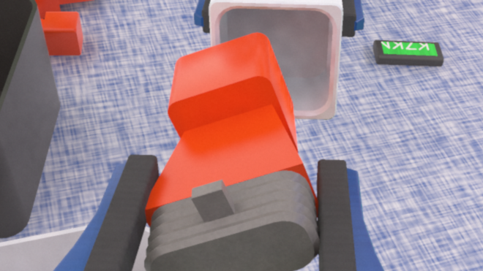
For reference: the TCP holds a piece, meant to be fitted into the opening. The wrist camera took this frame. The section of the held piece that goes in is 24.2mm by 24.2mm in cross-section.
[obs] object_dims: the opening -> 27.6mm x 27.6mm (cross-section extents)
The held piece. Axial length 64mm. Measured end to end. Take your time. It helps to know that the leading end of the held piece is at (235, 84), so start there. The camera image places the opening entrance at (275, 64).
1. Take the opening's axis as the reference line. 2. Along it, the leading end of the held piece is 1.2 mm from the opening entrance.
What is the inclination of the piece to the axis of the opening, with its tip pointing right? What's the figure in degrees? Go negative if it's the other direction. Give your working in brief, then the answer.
Tip at (235, 84)
50 mm back along its center line: (233, 210)
If it were straight, that would be at (215, 206)
The difference has a component of 18.5 px right
At about 5.17 px/mm, that's 18.5 / 5.17 = 3.6 mm
Its back end leans asin(3.6 / 50) = 4° that way, so its tip points left
Answer: -4
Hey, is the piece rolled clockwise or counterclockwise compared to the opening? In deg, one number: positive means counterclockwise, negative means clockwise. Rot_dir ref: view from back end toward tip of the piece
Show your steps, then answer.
Across its tip, its midline runs from (193, 97) to (278, 70)
Matched to the opening, that would run from (190, 84) to (281, 83)
So it's rolled about 19° counterclockwise
Answer: 19
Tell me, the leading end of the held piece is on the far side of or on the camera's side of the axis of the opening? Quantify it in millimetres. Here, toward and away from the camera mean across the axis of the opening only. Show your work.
Tip at (235, 84), opening at (275, 64)
Gap along the axis ≈ 1.2 mm
Pushed straight in, it lands at (236, 81)
Its miss has a component of 23.1 px away from the camera
Scale that way ≈ 3.57 px/mm
Offset = 23.1 / 3.57 = 6.5 mm
Answer: far side, 6.5 mm
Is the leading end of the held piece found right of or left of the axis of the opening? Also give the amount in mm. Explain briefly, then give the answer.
Tip at (235, 84), opening at (275, 64)
Gap along the axis ≈ 1.2 mm
Pushed straight in, it lands at (236, 81)
Its miss has a component of 37.0 px left
Scale that way ≈ 3.98 px/mm
Offset = 37.0 / 3.98 = 9.3 mm
Answer: left, 9.3 mm
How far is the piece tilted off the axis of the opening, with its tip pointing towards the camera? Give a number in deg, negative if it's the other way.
1
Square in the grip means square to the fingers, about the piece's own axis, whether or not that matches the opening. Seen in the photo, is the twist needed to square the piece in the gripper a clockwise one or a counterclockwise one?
It's a clockwise twist.
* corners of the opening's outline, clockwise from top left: (217, 9), (334, 12), (327, 113), (222, 110)
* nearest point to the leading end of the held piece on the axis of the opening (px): (275, 66)
